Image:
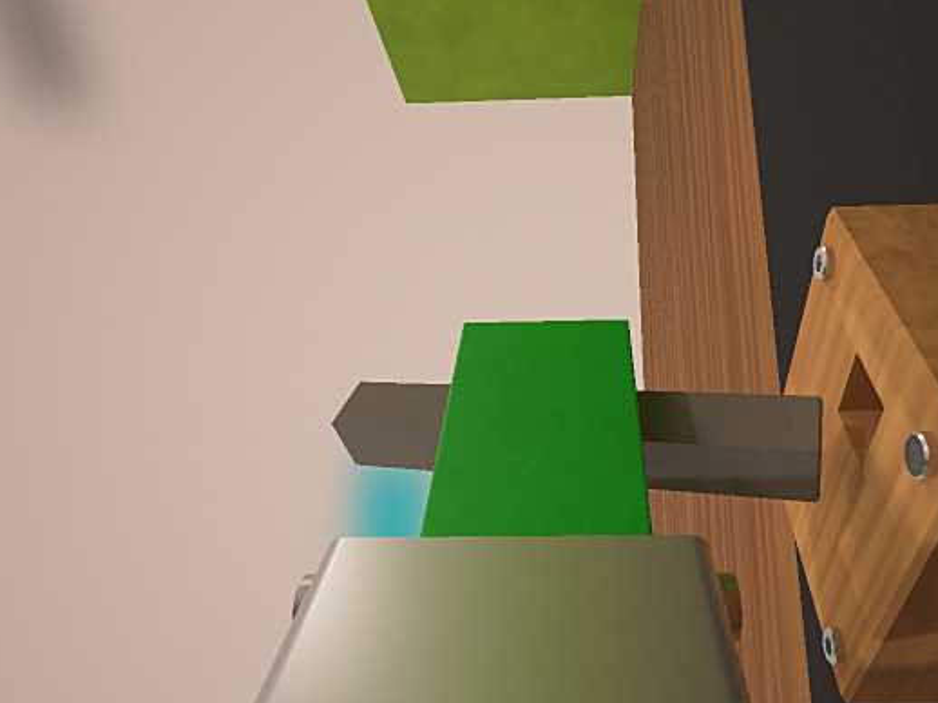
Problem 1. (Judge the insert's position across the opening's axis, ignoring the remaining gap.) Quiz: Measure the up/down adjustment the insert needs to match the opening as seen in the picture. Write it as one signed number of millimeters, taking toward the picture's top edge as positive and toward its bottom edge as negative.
+4.8 mm
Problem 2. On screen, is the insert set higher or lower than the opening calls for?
lower
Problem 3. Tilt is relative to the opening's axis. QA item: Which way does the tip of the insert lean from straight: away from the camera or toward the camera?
The tip leans 18° toward the camera.
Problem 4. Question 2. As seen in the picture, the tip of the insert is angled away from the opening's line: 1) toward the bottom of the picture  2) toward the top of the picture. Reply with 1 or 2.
1
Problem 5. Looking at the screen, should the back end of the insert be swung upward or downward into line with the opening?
downward
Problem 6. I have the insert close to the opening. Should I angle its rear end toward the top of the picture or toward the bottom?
Bottom
